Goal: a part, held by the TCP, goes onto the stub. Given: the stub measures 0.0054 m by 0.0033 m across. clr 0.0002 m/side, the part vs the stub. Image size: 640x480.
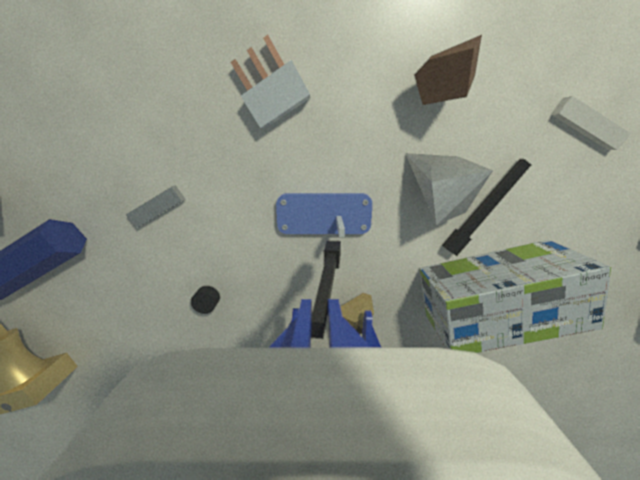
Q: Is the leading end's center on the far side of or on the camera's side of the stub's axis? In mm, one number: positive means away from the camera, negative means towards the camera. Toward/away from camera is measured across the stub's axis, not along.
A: 8.5
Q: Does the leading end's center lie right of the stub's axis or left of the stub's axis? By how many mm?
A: Left, 6.9 mm
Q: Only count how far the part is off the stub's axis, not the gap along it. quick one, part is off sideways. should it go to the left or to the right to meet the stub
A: to the right
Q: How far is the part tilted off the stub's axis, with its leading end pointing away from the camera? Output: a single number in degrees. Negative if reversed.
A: 1.5
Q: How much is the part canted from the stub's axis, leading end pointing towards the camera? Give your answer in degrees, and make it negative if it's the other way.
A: -1.5
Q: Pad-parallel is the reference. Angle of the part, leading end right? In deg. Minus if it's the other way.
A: 7.1
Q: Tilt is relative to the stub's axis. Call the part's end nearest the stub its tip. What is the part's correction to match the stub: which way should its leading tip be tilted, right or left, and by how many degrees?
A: Left, 6.9 degrees
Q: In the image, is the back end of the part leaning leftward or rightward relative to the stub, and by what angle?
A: Leftward, 6.9°
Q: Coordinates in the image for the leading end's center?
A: (333, 248)
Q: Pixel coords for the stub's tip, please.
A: (342, 233)
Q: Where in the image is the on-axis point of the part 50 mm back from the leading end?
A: (325, 289)
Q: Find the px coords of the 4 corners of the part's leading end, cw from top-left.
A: (326, 240), (341, 240), (340, 257), (326, 256)
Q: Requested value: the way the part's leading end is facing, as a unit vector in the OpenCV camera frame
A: [0.12, -0.34, 0.93]
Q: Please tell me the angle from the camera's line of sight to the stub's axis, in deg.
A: 19.4°
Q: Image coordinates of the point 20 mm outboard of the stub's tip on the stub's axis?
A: (344, 244)
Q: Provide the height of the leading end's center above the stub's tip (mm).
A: 2.5 mm
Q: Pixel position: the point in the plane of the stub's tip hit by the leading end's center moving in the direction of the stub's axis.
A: (333, 247)
